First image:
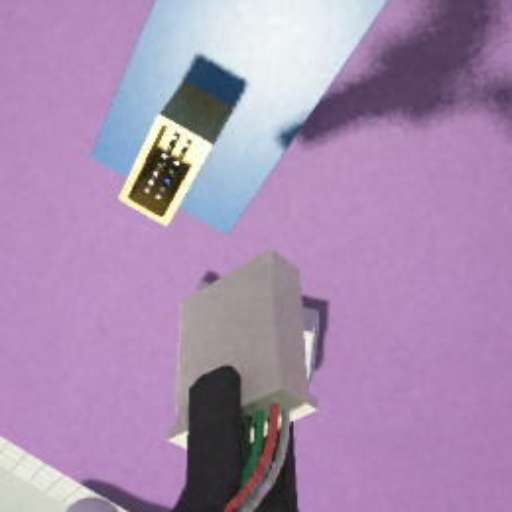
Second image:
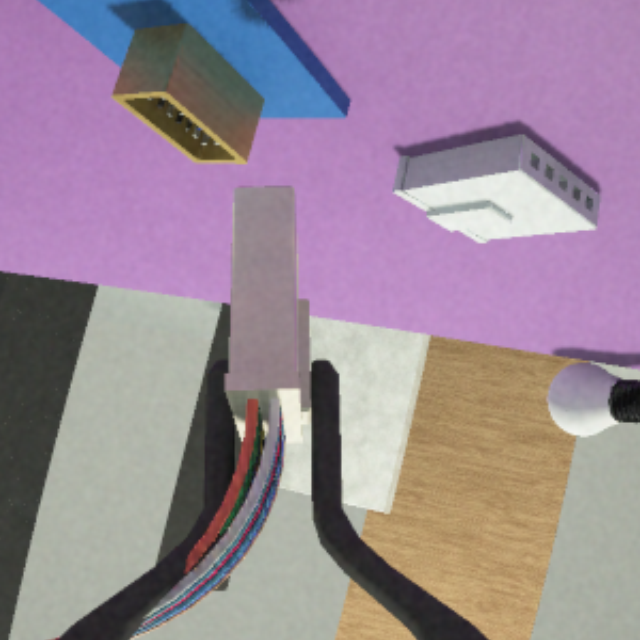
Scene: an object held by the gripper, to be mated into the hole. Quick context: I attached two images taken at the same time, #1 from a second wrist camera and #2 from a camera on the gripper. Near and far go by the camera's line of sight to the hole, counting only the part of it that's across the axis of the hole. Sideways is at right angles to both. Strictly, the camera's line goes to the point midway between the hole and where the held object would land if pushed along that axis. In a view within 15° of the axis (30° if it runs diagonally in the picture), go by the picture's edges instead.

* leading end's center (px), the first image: (238, 285)
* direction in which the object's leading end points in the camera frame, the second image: [0.00, -0.94, 0.35]
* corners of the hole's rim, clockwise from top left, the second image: (121, 99), (163, 96), (237, 160), (197, 159)
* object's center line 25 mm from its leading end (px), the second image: (267, 407)
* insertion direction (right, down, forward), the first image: [0.29, -0.66, 0.69]
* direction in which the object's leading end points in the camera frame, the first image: [-0.02, -0.73, 0.68]
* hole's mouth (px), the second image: (182, 130)
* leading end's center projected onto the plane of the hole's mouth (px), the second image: (295, 124)
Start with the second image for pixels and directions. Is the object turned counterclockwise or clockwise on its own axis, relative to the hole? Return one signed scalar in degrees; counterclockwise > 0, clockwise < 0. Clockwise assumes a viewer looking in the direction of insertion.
-24
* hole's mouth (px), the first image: (162, 173)
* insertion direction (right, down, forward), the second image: [0.24, -0.96, 0.13]
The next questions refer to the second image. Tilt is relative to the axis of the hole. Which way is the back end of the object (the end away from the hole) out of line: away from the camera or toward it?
Toward it
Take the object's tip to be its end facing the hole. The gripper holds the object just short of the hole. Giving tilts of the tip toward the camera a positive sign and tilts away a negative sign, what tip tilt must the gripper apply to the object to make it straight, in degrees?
+15°
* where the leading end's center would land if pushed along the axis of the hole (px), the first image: (264, 226)
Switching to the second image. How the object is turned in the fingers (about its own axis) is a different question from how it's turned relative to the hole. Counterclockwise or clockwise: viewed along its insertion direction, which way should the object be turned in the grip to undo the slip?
It should be turned clockwise in the grip.
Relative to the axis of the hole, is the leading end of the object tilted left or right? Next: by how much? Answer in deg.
left, 11°
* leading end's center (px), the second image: (268, 226)
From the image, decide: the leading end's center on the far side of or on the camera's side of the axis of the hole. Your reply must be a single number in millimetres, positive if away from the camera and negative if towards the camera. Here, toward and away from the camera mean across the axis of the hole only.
-13.6
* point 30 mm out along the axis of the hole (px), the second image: (127, 317)
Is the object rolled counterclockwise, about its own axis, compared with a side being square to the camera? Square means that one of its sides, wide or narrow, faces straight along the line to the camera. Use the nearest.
yes
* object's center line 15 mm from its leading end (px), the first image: (239, 361)
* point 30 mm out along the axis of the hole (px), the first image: (90, 290)
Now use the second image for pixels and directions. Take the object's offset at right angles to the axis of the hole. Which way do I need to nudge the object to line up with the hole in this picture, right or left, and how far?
Left, 15.5 mm
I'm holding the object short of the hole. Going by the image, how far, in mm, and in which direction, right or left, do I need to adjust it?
15.5 mm, left
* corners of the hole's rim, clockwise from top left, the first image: (163, 123), (202, 146), (162, 218), (126, 198)
